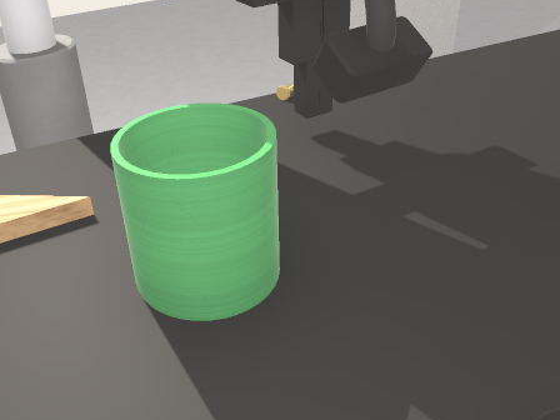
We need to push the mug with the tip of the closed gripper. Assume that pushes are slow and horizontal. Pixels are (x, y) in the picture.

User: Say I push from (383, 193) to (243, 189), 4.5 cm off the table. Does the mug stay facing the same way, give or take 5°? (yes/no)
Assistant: yes
